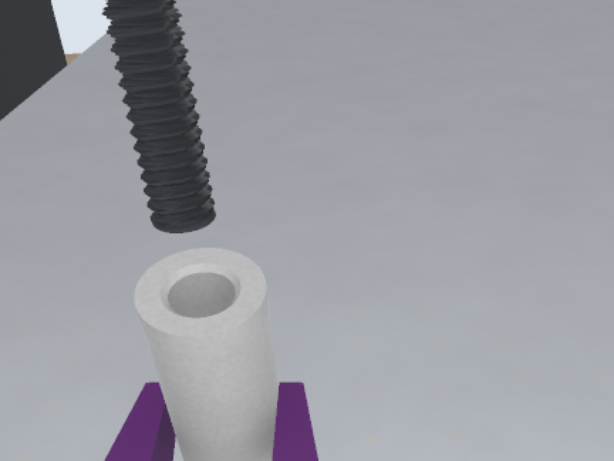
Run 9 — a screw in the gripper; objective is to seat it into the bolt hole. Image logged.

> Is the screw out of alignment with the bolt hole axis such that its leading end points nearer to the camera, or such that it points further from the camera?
nearer
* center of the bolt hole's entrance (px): [200, 289]
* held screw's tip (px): [184, 220]
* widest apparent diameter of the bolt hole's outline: 68 px
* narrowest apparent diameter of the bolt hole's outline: 45 px
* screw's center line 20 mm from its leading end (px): [146, 36]
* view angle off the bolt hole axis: 49°
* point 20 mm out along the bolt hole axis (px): [171, 152]
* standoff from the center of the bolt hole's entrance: 10.7 mm
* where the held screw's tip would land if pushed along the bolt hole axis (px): [199, 288]
